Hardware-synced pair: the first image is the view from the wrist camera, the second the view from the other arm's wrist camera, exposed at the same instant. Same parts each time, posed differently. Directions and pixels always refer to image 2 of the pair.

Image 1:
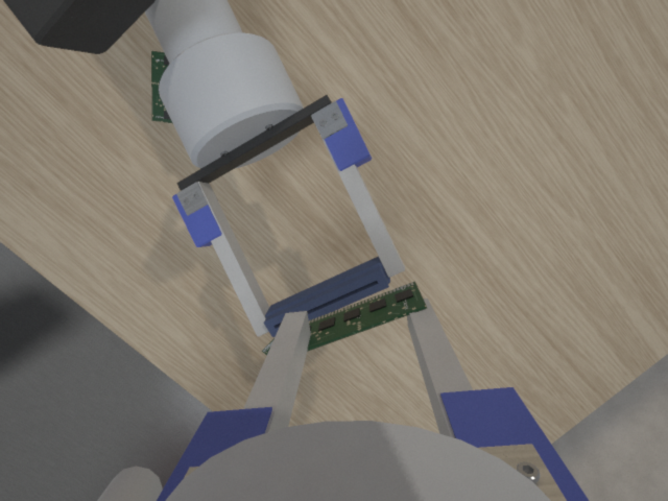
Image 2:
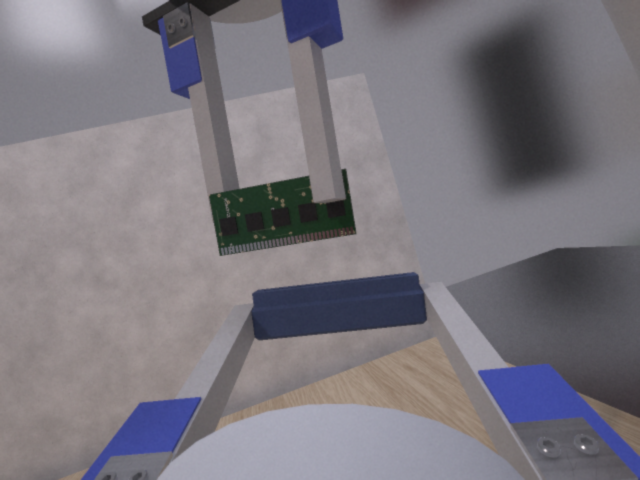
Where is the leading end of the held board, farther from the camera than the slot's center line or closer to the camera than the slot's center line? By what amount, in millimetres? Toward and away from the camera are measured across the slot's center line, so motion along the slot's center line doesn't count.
Farther, 1.2 mm

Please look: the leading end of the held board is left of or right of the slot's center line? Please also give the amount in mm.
Left, 21.6 mm

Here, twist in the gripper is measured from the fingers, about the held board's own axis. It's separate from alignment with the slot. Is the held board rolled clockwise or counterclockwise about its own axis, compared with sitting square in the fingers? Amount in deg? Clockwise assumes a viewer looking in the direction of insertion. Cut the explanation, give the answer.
Counterclockwise, 15°
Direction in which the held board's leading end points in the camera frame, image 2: [0.16, 0.99, 0.05]

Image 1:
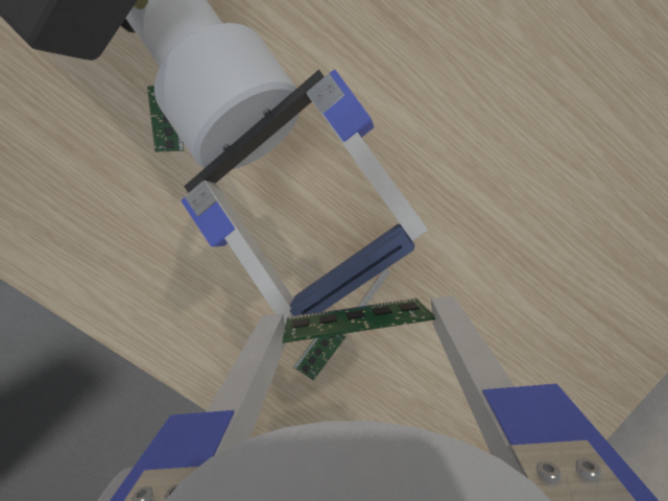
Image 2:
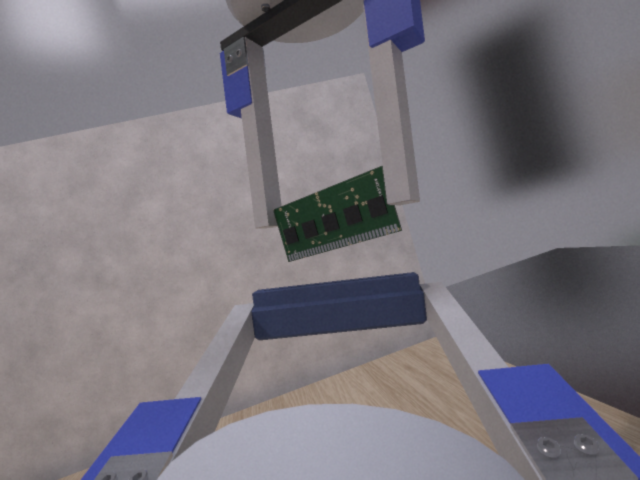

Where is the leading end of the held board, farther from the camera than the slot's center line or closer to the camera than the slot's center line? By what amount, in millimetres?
Farther, 9.3 mm

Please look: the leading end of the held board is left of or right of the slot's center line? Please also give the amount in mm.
Right, 4.9 mm

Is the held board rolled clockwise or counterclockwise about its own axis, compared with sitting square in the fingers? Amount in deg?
0°
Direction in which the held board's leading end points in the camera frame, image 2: [0.28, 0.96, 0.00]

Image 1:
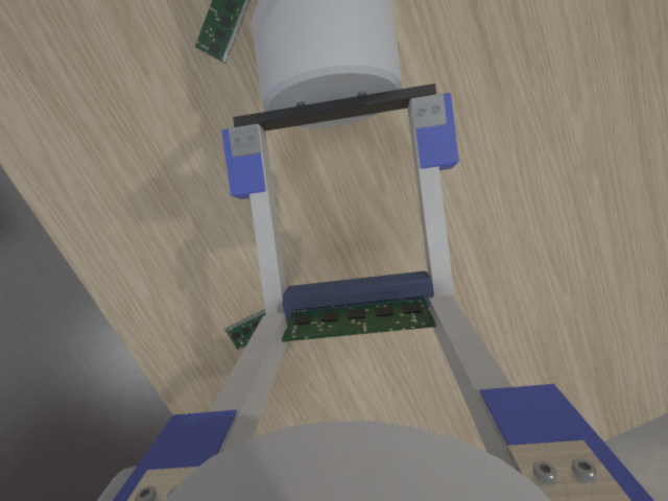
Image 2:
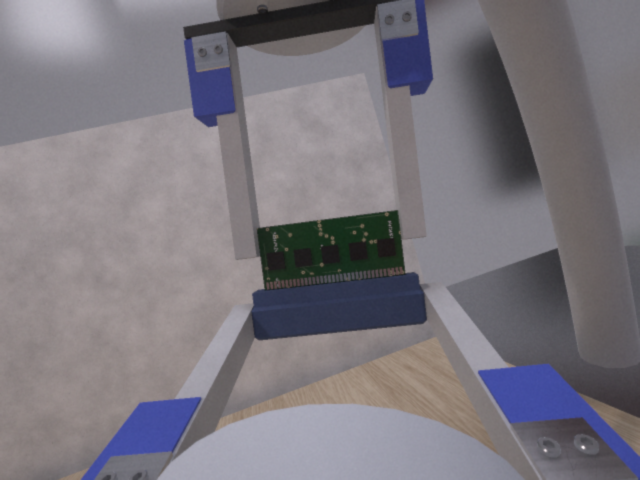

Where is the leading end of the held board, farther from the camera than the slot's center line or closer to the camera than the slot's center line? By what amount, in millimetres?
0.0 mm

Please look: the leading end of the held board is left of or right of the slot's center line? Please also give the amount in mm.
0.0 mm

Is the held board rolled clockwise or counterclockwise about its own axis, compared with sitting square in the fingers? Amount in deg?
0°
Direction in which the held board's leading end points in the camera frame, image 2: [0.12, 0.99, 0.03]

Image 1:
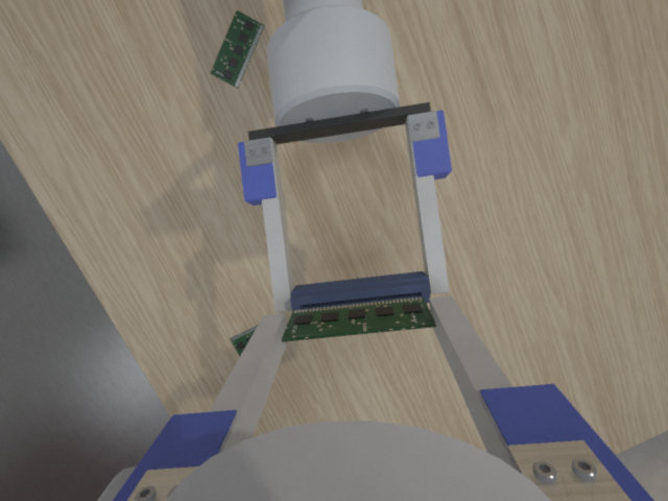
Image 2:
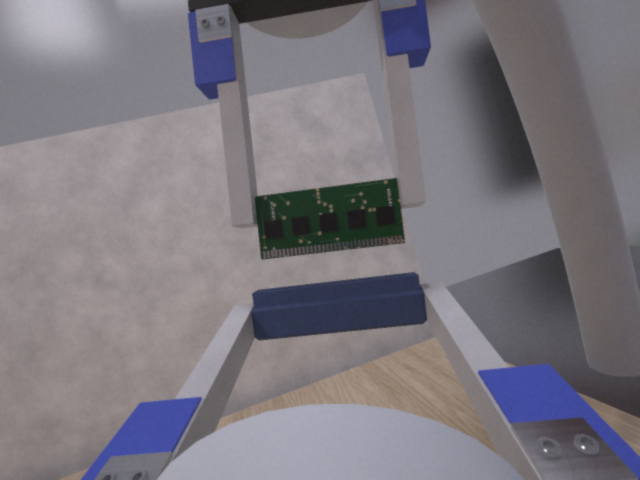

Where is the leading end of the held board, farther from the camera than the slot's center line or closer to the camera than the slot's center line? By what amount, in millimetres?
Closer, 3.2 mm

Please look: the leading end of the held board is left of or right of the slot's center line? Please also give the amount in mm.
Right, 0.9 mm

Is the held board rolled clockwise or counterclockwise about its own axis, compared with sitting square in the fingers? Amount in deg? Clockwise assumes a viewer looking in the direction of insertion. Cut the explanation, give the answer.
0°
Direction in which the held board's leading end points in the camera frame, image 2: [0.11, 0.99, -0.04]

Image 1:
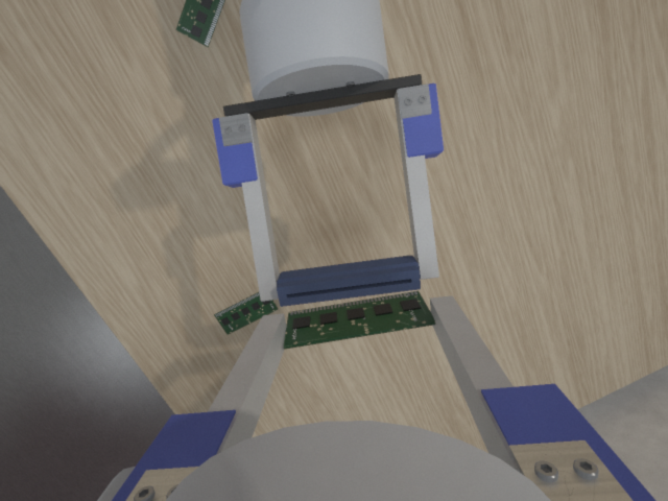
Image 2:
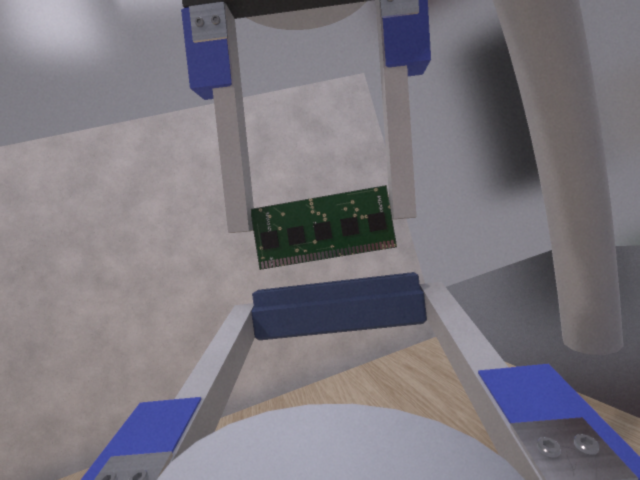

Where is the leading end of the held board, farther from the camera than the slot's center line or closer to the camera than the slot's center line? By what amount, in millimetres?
Farther, 3.4 mm

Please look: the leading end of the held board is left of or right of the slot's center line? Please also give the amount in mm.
Left, 1.8 mm

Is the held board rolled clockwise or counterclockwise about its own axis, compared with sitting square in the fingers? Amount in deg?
Counterclockwise, 1°
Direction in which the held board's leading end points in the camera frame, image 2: [0.16, 0.99, -0.03]
